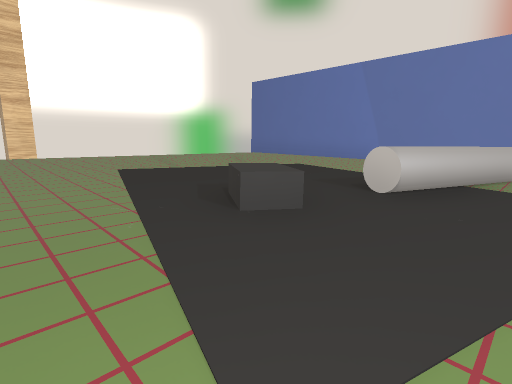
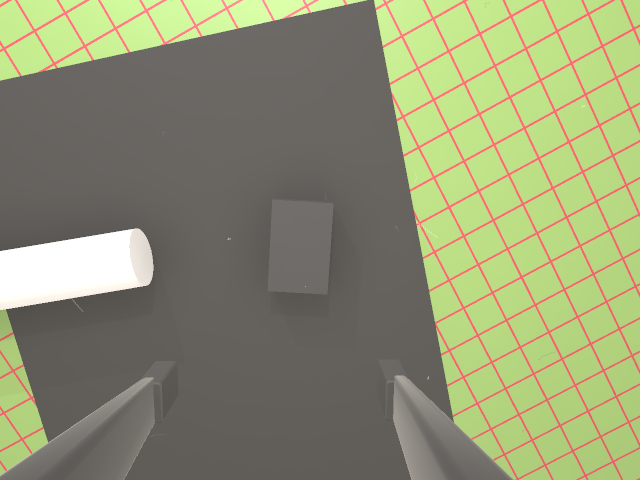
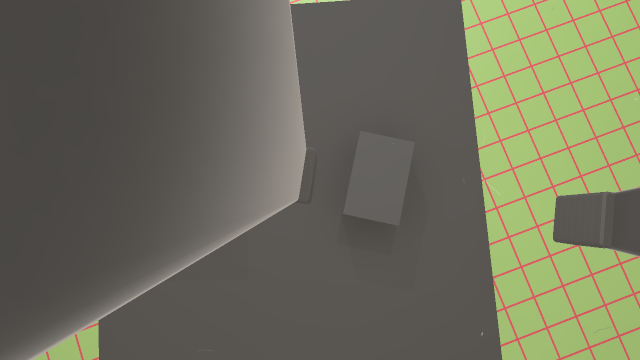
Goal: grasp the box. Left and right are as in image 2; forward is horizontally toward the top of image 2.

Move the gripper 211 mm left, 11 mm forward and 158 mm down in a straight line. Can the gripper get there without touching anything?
No
